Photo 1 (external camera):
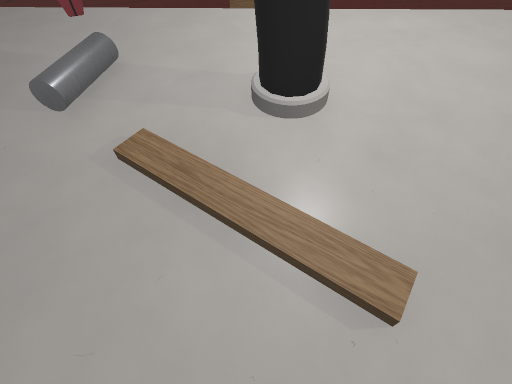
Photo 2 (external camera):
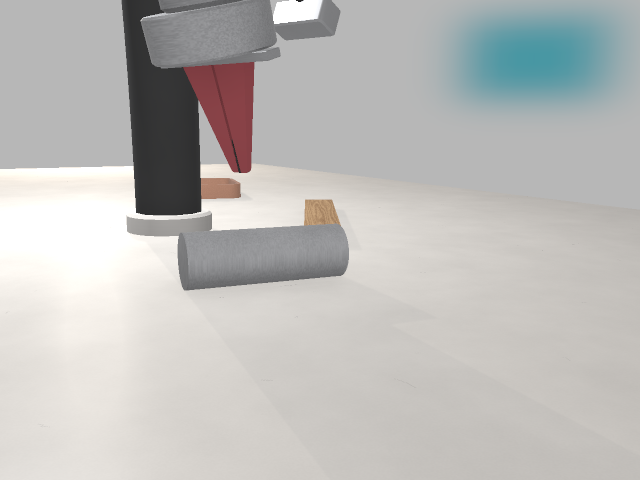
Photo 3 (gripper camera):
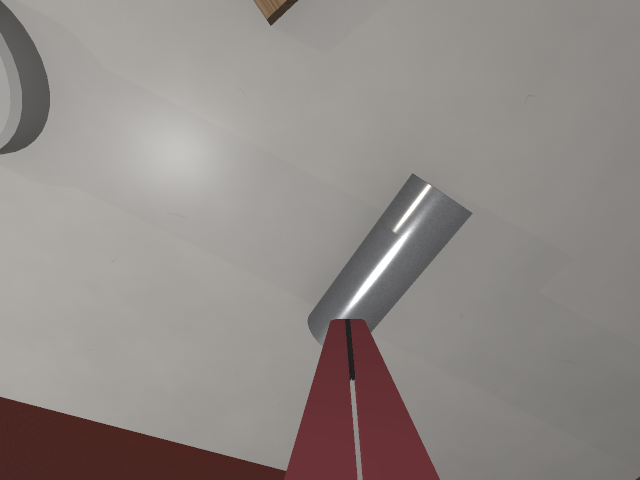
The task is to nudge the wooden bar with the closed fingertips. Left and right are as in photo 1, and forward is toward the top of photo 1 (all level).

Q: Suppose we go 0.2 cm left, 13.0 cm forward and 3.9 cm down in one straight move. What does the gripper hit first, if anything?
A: Nothing
